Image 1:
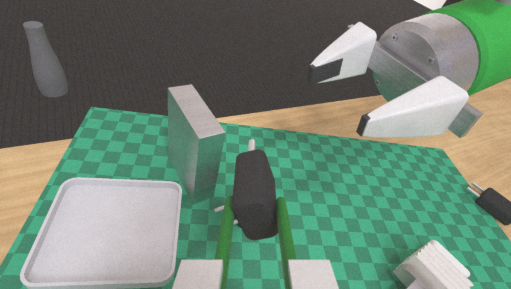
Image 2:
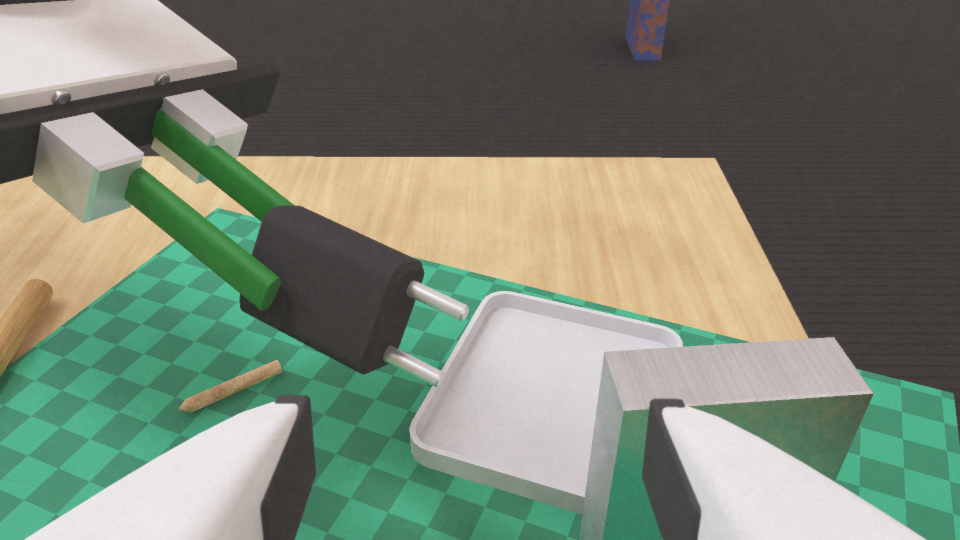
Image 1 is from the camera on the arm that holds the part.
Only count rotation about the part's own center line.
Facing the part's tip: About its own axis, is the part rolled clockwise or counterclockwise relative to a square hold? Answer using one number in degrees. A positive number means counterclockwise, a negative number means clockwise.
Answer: -17
